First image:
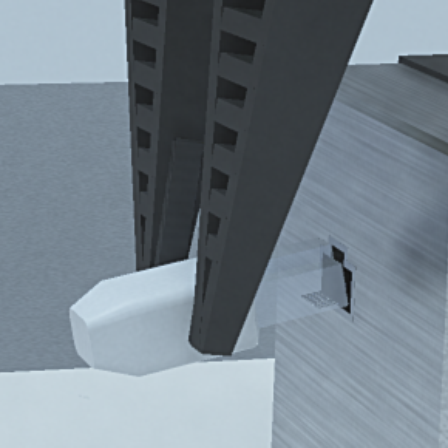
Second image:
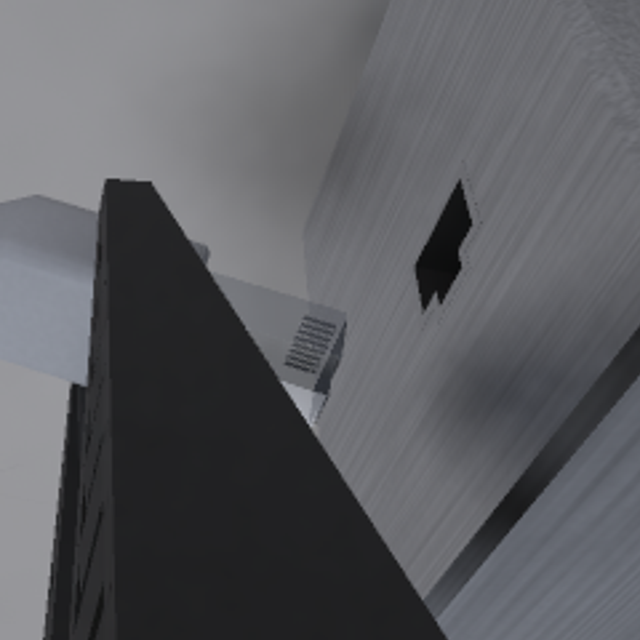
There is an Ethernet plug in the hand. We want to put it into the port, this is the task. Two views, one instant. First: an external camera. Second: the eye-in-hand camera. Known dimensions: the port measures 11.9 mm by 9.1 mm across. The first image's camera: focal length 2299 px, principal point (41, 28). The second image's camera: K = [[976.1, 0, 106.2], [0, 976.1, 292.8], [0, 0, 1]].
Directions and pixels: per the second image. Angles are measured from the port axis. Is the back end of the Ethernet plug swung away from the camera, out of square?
Yes
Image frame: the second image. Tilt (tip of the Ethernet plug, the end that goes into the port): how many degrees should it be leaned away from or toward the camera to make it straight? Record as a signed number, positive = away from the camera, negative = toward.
8°
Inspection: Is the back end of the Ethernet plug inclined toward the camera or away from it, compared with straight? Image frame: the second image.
The back end is inclined 8° away from the camera.
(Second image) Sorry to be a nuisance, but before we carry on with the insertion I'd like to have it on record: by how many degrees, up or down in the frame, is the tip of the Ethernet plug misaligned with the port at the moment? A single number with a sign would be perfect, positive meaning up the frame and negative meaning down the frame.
-7°
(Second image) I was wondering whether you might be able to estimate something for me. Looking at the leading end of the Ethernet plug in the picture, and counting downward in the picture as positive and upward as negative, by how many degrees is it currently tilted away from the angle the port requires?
+7°
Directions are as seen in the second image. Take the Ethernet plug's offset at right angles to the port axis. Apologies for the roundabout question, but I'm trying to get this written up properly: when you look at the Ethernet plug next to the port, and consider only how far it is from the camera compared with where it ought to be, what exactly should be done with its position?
Move it closer to the camera
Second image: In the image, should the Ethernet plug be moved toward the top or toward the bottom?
Top
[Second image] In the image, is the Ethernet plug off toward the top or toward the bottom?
Bottom
